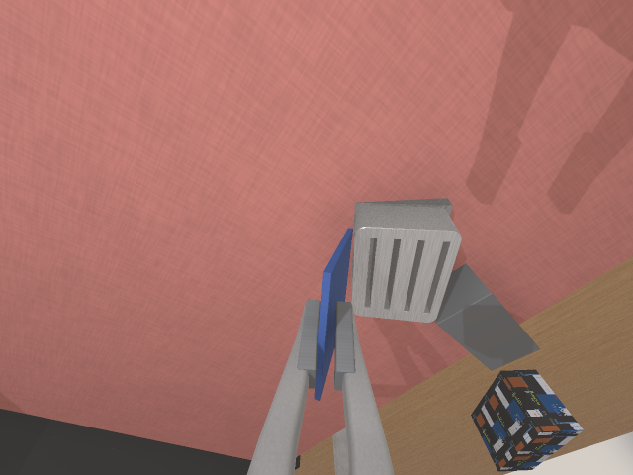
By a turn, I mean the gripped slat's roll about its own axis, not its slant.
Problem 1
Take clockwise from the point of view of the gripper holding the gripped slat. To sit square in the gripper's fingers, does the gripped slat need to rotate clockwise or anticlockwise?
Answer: anticlockwise
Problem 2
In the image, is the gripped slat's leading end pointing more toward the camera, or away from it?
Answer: away
